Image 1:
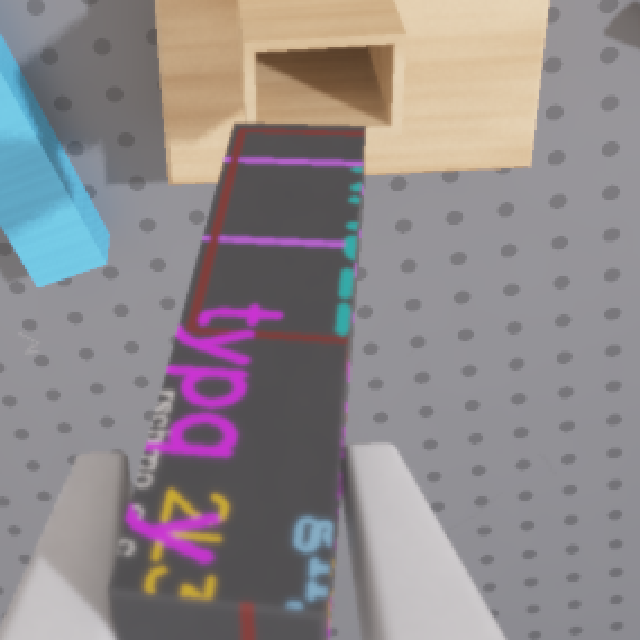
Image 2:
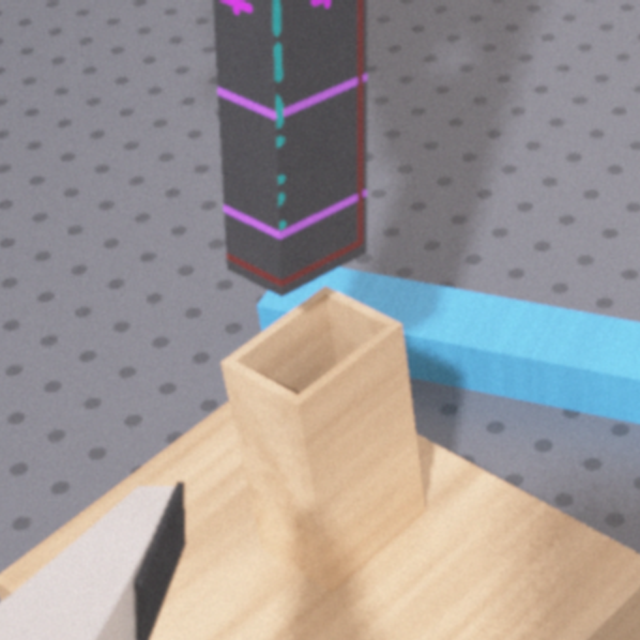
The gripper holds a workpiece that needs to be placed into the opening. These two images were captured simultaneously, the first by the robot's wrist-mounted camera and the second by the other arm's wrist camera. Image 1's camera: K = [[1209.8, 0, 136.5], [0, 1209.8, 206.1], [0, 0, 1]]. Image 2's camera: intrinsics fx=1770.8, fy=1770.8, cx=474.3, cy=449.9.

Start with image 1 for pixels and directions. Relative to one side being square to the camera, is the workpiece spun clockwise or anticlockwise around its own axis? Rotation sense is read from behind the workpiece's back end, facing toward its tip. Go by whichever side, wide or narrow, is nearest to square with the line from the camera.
anticlockwise

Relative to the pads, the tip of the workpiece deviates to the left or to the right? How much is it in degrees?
9° right

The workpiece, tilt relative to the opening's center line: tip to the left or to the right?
right

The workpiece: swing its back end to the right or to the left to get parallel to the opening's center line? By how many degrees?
9° right

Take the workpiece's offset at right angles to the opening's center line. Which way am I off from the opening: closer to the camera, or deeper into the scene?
Deeper into the scene.
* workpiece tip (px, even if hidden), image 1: (299, 158)
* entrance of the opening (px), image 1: (324, 89)
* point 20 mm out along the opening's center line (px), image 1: (341, 169)
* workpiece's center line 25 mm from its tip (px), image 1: (279, 276)
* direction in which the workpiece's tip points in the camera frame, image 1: [0.20, -0.54, 0.82]
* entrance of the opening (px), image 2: (312, 343)
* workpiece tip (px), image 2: (297, 263)
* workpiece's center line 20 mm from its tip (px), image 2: (294, 126)
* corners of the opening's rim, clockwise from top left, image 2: (235, 360), (325, 294), (387, 325), (297, 395)
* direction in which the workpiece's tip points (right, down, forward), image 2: [-0.04, 0.81, 0.59]
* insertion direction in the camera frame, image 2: [0.07, 0.72, 0.69]
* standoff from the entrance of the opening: 8.9 mm
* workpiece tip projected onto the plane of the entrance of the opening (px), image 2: (306, 315)
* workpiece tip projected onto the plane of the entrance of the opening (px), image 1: (294, 124)

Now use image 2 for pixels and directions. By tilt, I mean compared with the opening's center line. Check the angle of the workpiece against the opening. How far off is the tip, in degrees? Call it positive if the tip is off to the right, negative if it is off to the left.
-7°

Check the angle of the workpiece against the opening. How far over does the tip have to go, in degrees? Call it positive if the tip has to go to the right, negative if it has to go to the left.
+7°
